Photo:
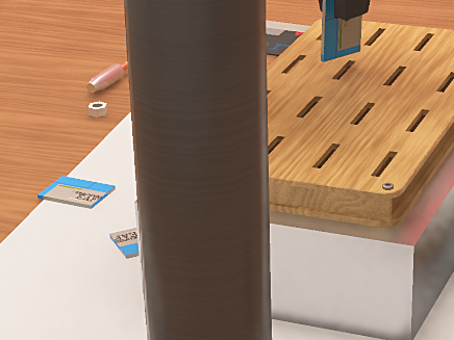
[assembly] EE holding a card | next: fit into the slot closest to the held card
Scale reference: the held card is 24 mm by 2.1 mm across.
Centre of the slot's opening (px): (343, 69)
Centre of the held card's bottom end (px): (340, 56)
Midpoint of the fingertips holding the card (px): (344, 13)
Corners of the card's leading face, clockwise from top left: (320, 61), (357, 50), (360, 51), (323, 62)
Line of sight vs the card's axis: 71°
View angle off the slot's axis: 69°
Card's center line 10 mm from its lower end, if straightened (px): (340, 36)
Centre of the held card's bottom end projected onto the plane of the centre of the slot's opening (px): (340, 70)
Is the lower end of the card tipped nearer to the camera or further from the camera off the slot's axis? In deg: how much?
Nearer, 1°
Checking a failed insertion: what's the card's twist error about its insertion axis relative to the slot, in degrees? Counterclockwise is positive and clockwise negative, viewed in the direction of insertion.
-28°
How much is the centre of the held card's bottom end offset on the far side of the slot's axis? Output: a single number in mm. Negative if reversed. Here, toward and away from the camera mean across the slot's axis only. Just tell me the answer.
-1
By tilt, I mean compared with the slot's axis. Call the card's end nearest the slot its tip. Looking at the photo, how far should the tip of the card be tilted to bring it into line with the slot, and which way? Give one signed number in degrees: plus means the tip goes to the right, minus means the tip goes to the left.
2°
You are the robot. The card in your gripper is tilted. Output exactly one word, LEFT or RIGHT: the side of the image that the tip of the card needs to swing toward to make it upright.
RIGHT
